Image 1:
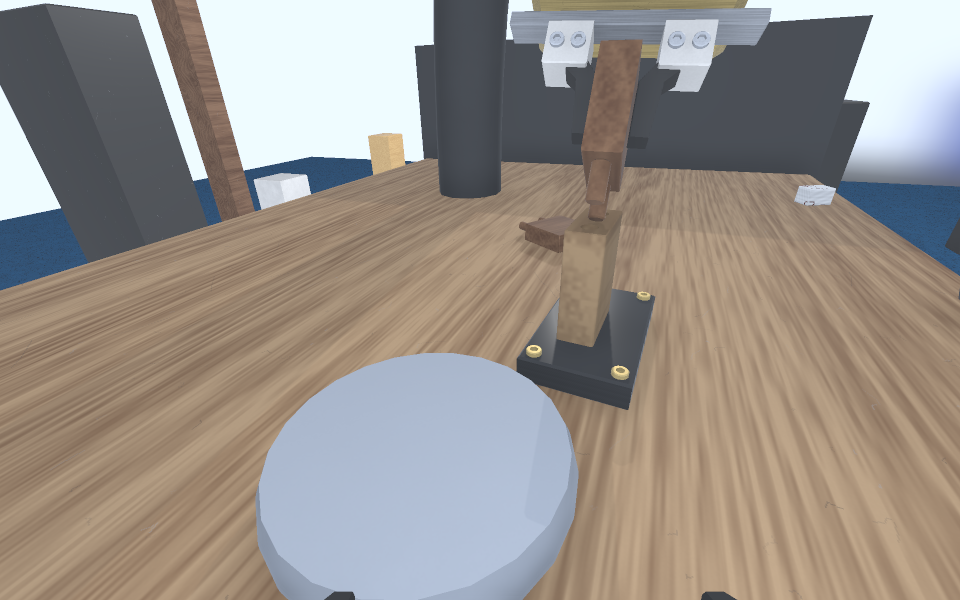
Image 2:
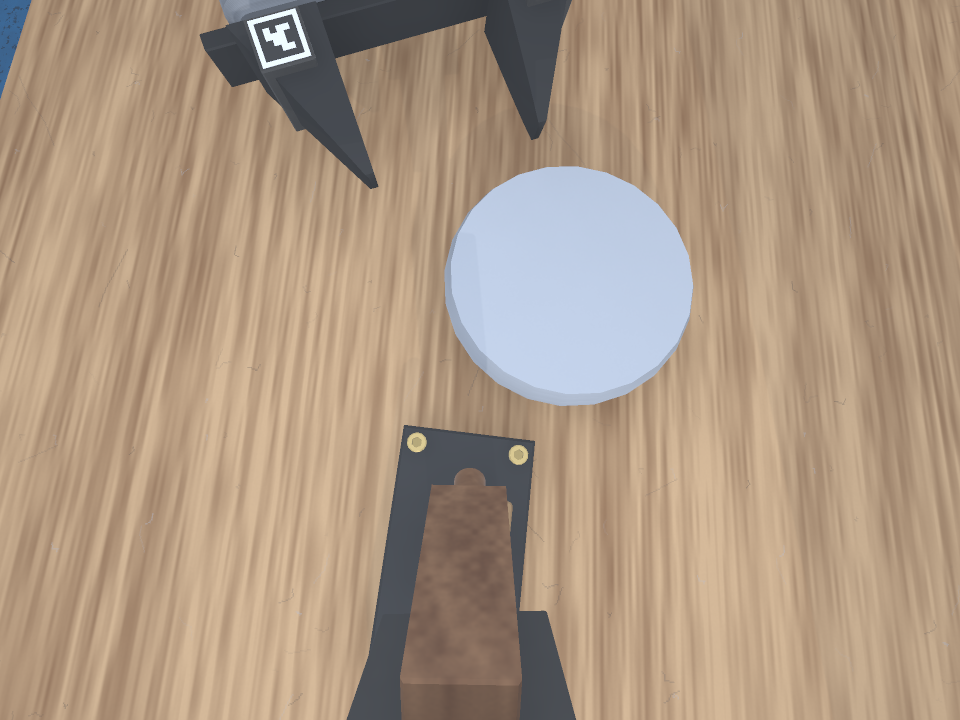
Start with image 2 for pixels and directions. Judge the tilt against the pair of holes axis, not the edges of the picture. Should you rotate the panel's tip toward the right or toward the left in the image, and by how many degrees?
Toward the left, 2°
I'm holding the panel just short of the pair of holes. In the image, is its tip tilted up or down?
Up
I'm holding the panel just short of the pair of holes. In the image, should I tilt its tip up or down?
Down
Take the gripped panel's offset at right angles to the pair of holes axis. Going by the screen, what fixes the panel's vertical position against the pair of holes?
Bring it lower
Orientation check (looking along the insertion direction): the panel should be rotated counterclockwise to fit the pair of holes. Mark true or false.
False
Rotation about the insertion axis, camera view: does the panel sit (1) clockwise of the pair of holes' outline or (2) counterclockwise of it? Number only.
2
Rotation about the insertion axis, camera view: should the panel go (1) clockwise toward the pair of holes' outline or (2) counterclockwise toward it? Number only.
1
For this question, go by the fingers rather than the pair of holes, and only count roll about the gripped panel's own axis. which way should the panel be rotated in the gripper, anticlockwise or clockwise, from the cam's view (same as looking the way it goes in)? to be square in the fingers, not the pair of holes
anticlockwise
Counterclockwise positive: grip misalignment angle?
-3°
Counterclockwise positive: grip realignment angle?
+3°
